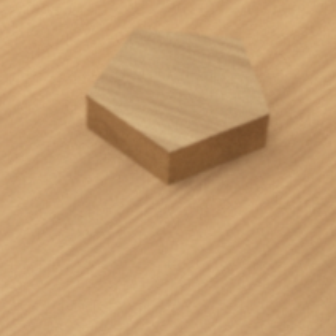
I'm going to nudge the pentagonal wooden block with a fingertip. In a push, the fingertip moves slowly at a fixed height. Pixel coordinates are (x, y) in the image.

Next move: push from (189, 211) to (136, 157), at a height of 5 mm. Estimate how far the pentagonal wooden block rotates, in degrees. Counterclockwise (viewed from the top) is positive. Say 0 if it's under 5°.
-26
